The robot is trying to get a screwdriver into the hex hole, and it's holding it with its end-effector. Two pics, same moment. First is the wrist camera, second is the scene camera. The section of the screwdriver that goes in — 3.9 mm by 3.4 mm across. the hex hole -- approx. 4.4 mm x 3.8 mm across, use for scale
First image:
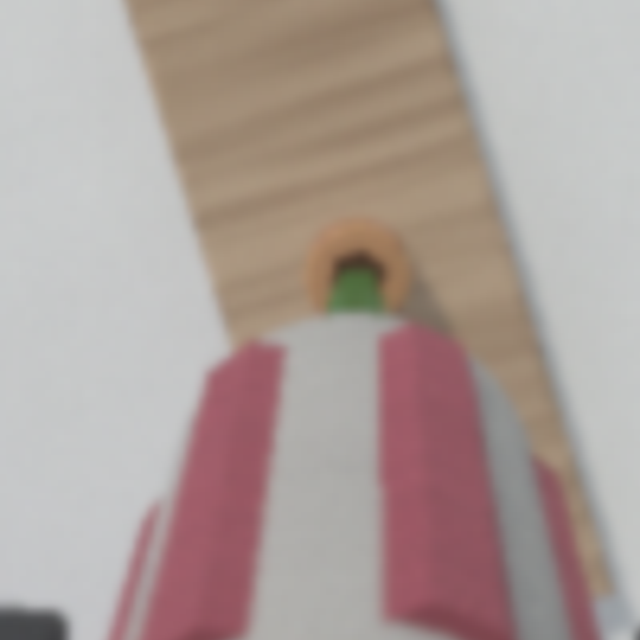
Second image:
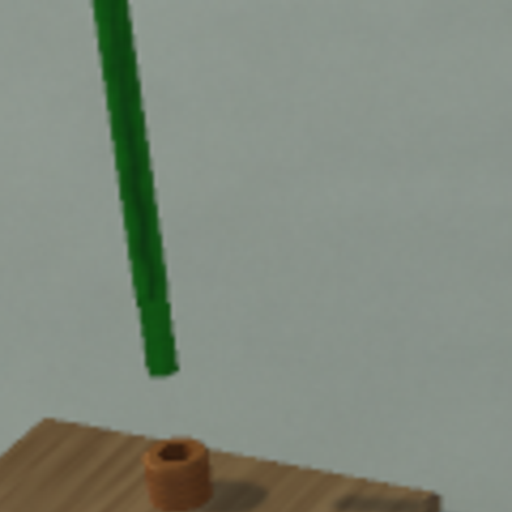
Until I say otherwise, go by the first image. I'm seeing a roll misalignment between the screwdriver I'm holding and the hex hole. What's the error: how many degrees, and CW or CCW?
18° CW
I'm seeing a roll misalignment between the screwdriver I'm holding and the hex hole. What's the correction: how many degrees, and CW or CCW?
18° CCW
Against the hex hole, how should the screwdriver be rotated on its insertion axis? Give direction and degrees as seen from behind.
Anticlockwise 18°
